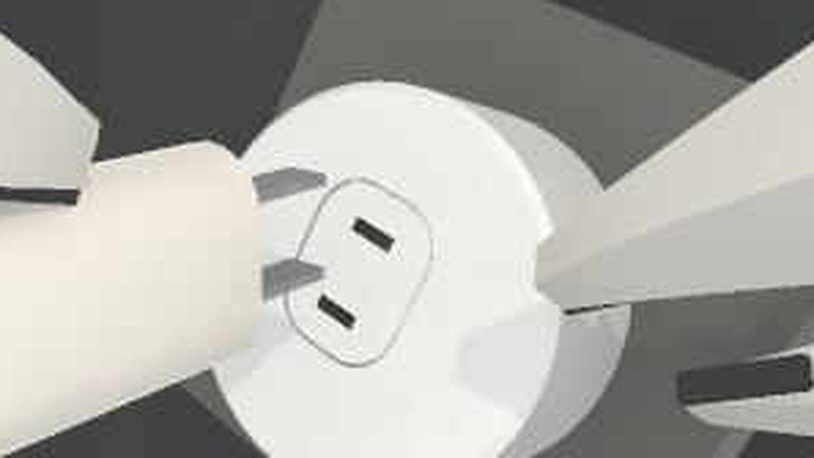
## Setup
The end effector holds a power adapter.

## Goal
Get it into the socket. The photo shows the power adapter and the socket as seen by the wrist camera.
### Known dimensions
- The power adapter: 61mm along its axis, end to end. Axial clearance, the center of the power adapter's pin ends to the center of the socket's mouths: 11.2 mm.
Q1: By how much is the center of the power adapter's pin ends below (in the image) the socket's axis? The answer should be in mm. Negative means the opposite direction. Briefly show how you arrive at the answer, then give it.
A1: Tip at (309, 222), socket at (354, 273)
Gap along the axis ≈ 11.2 mm
Pushed straight in, it lands at (354, 225)
Its miss has a component of 48.6 px toward the top of the picture
Scale that way ≈ 7.01 px/mm
Offset = 48.6 / 7.01 = 6.9 mm
Answer: -6.9
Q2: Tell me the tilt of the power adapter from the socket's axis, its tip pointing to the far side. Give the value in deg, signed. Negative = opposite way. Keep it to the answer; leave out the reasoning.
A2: -7
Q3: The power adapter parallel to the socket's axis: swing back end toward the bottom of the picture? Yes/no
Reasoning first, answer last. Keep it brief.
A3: Tip at (309, 222)
30 mm back along its center line: (132, 278)
If it were straight, that would be at (149, 211)
The difference has a component of 67.6 px toward the bottom of the picture
At about 9.07 px/mm, that's 67.6 / 9.07 = 7.5 mm
Its back end leans asin(7.5 / 30) = 14° that way, so its tip points toward the top of the picture
Answer: no
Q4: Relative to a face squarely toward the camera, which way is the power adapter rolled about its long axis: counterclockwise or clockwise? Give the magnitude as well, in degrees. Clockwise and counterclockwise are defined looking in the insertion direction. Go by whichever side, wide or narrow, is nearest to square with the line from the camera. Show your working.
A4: Across its tip, its midline runs from (309, 272) to (309, 169)
Square to the camera, that would run from (325, 272) to (293, 171)
So it's rolled about 24° clockwise
Answer: clockwise, 24°
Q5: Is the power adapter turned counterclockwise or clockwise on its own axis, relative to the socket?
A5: counterclockwise
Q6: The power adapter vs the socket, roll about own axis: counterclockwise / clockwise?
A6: counterclockwise
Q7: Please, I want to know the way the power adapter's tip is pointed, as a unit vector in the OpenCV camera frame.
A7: [0.71, -0.28, 0.65]
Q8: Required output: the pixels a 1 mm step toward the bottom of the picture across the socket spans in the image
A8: 7.0
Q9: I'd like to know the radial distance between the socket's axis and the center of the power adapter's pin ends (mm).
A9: 6.9 mm
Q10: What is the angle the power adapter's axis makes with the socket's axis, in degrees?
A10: 16°
